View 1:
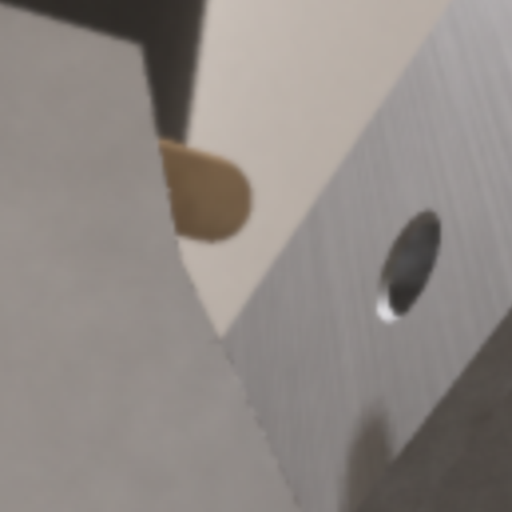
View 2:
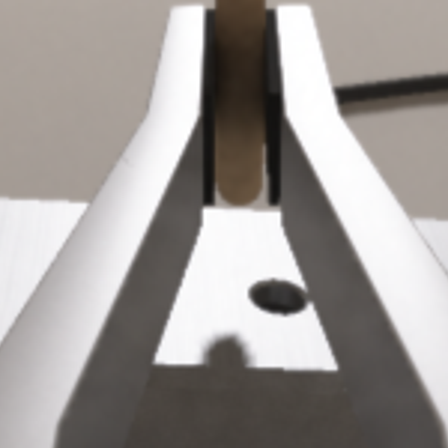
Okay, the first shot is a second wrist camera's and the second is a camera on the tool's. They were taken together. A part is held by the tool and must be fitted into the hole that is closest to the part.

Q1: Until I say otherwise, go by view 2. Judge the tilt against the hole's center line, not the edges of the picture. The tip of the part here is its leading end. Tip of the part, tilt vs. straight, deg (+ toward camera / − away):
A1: -8°
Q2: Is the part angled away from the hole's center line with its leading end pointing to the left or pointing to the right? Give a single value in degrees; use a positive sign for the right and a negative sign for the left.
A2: 5
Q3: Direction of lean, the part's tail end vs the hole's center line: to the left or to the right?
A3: left
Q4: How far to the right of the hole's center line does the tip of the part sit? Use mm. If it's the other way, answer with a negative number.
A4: -7
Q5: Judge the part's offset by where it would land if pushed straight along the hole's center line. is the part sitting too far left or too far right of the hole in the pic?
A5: too far left
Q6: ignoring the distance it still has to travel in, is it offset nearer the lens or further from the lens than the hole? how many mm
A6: further from the lens, 7 mm
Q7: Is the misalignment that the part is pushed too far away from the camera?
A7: Yes
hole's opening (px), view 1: [408, 265]
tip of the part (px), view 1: [248, 209]
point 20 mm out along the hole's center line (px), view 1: [166, 150]
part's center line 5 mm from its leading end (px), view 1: [189, 193]
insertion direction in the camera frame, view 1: [0.90, 0.43, 0.10]
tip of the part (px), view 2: [239, 201]
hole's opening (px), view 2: [278, 296]
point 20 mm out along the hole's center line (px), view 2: [293, 163]
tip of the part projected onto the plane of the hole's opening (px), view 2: [232, 263]
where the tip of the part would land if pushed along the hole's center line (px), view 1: [357, 262]
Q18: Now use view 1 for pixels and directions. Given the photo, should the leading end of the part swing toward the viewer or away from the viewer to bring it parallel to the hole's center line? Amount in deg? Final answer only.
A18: toward, 4 degrees
